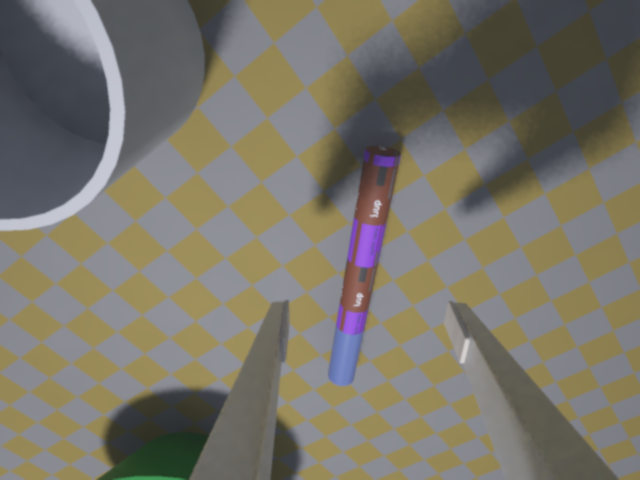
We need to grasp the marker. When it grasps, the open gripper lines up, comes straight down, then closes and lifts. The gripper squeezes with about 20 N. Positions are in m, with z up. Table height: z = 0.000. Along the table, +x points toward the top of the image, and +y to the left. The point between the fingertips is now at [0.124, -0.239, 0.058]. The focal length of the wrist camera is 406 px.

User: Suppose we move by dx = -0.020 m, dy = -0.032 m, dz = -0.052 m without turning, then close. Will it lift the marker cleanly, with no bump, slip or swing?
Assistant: No

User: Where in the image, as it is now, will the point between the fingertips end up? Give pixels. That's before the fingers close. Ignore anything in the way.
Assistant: [414, 278]

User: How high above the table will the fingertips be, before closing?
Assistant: 0.005 m

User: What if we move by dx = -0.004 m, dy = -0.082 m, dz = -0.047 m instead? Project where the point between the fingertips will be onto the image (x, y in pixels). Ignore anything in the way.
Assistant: [521, 258]

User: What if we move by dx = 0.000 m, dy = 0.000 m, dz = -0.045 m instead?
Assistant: [358, 253]
